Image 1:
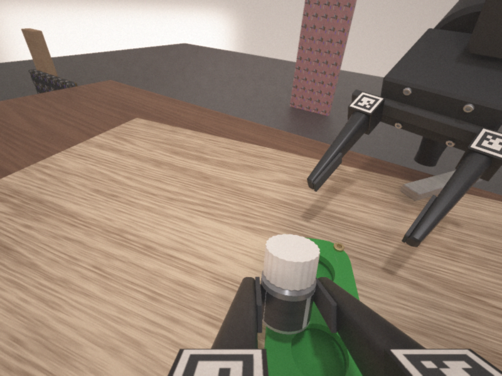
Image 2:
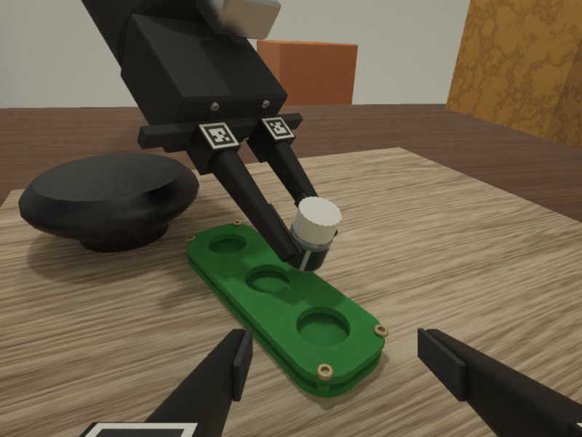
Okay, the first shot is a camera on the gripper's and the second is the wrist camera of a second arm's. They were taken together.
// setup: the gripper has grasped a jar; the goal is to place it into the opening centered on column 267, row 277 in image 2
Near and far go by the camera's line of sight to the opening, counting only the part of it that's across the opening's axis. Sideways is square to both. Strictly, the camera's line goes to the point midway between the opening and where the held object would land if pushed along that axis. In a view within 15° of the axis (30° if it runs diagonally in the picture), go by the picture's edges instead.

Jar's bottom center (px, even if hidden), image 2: [301, 259]

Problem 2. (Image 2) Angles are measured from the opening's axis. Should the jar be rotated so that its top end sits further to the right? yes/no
no

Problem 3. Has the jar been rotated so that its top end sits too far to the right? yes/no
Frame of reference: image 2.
yes

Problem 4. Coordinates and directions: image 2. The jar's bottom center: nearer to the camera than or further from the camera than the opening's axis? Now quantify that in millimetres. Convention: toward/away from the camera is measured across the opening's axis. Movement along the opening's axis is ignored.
Further, 4.4 mm

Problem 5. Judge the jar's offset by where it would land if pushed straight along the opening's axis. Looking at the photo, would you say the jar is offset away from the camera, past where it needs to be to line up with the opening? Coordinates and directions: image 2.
Yes
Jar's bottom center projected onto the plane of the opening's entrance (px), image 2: [300, 273]
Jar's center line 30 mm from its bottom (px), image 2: [317, 217]
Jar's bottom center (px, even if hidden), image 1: [283, 316]
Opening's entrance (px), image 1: [319, 351]

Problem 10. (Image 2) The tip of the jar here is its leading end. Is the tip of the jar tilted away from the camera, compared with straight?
Yes

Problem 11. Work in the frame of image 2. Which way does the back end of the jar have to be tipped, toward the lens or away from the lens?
Away from the lens
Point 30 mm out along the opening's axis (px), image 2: [267, 228]

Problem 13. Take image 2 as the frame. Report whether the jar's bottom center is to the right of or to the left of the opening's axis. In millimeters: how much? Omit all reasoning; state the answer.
Right, 17.8 mm

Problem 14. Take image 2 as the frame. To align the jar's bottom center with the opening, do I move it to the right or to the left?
Left
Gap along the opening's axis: 9.3 mm
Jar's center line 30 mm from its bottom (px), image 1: [291, 255]
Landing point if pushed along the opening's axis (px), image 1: [280, 327]
